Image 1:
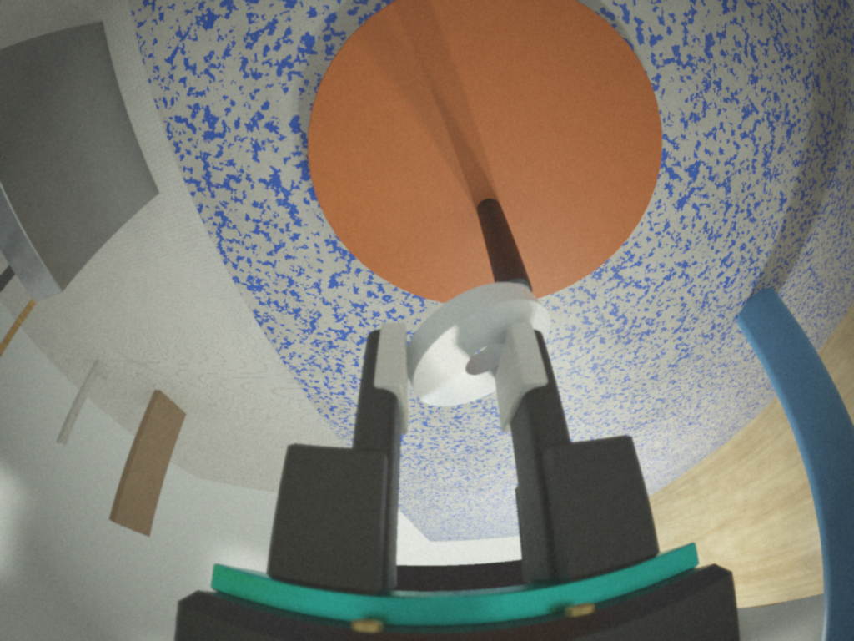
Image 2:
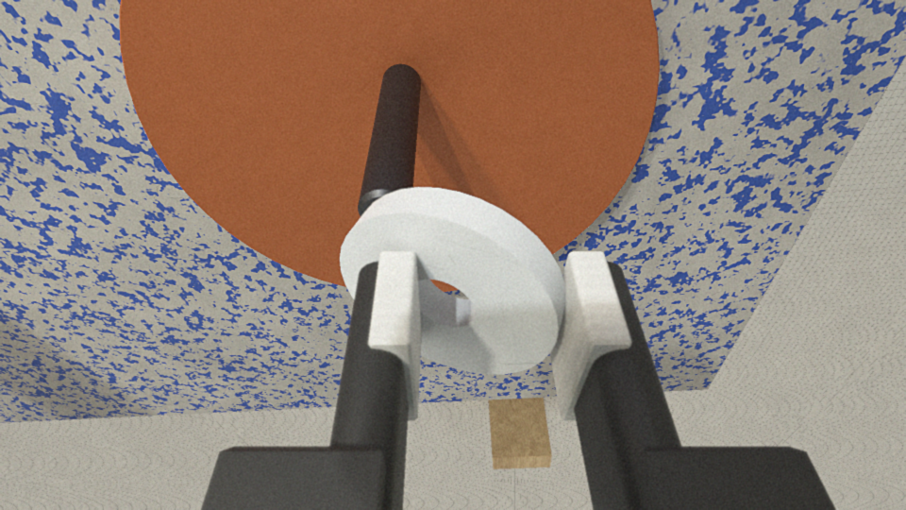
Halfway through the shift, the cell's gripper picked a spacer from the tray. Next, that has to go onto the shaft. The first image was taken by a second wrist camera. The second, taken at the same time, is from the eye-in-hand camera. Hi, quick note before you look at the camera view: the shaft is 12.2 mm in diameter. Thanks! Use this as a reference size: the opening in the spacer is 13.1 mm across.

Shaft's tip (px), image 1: (515, 294)
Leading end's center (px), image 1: (474, 341)
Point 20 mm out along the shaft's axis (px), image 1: (528, 340)
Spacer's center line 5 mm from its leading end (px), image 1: (482, 354)
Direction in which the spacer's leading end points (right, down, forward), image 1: [-0.37, -0.67, 0.64]
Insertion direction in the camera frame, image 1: [0.00, -0.72, 0.69]
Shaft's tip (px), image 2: (384, 213)
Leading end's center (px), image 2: (456, 276)
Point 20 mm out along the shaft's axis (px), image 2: (375, 281)
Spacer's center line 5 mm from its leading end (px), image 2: (446, 295)
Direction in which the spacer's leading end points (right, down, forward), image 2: [0.37, -0.67, 0.65]
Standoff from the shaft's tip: 19.5 mm
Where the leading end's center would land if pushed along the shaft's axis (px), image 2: (454, 210)
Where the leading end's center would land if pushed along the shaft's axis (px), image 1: (468, 296)
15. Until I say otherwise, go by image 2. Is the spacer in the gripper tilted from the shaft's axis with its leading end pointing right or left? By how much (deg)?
Right, 22°
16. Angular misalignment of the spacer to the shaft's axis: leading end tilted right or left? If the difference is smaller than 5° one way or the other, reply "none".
Right
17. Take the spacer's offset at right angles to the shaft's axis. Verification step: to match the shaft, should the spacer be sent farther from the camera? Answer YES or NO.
YES
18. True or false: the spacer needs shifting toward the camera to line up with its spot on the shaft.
False
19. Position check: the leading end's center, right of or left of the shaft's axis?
Right
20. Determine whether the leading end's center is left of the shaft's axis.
No
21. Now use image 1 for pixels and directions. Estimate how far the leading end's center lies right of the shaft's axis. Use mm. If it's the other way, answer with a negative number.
-15.6
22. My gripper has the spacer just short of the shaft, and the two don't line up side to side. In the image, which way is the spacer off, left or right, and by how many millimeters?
Left, 15.6 mm
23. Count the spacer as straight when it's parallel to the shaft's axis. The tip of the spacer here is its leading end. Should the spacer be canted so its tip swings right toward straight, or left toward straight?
Right
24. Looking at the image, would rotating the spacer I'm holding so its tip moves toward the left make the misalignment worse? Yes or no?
Yes
